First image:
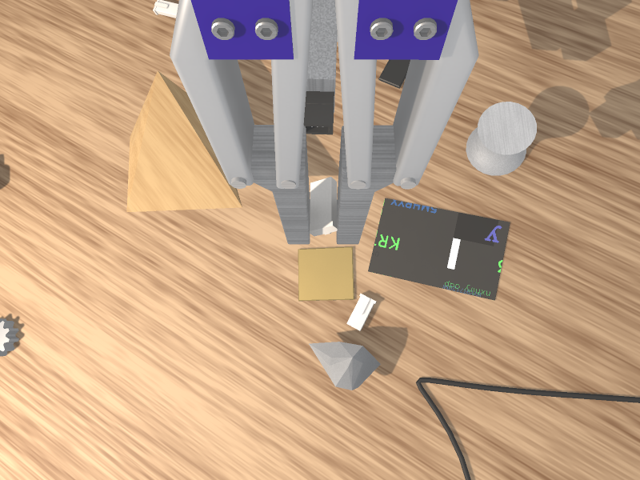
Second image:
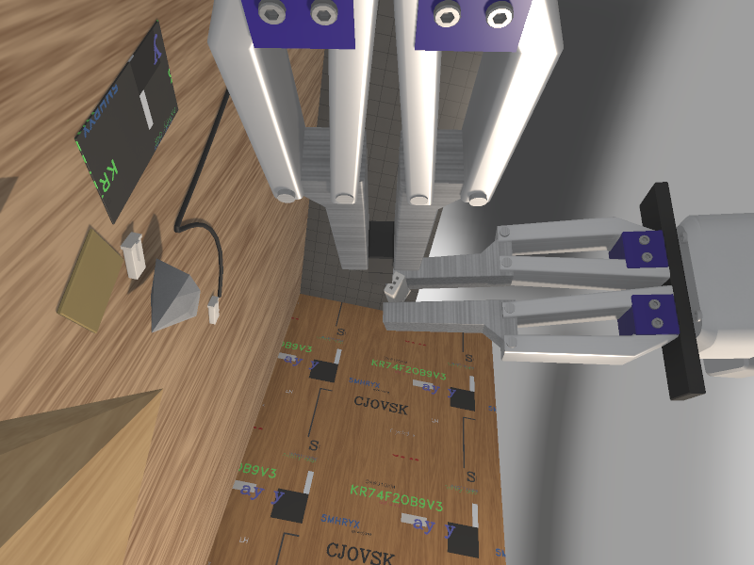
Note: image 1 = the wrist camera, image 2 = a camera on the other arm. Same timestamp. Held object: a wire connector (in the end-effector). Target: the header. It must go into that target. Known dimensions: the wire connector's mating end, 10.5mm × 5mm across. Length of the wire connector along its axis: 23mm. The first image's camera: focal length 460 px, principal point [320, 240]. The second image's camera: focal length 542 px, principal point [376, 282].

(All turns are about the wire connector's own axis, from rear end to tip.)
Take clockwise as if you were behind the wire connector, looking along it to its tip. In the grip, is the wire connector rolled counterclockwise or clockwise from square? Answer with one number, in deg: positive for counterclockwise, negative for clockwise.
30.7
